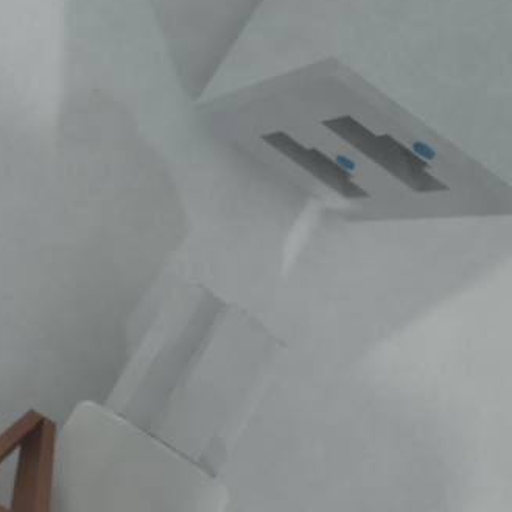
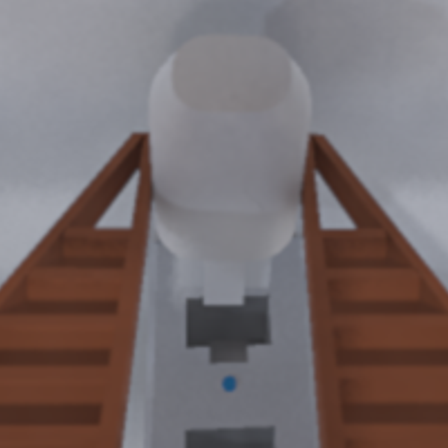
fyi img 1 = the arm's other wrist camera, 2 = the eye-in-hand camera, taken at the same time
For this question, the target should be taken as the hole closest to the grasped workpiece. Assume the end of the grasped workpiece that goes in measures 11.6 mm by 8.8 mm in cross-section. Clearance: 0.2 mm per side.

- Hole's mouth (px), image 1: x=314, y=165
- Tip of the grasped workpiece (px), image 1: x=233, y=314
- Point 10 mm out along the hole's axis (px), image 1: x=266, y=245
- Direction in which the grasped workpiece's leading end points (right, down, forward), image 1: [0.52, -0.80, 0.31]
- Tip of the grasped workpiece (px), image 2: x=224, y=262
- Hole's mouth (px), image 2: x=228, y=321
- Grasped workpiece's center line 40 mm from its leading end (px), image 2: x=230, y=105
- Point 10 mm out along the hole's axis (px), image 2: x=229, y=289
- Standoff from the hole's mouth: 18 mm
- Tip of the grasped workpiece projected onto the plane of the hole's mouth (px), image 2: x=222, y=320
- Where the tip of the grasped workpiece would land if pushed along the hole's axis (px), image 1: x=320, y=170

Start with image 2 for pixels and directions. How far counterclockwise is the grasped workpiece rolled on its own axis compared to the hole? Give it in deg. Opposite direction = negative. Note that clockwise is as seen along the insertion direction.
-2

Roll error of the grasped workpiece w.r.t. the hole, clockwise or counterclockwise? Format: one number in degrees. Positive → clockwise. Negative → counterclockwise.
2

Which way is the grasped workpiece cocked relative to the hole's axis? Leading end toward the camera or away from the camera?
Away

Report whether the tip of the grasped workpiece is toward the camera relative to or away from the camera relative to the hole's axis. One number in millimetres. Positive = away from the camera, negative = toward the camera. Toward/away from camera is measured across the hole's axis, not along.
0

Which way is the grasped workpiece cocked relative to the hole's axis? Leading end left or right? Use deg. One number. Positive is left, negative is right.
0

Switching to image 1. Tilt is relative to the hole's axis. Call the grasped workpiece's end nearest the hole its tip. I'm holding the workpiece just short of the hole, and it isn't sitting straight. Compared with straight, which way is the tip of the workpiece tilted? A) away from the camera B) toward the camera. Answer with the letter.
A

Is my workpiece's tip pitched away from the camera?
Yes.
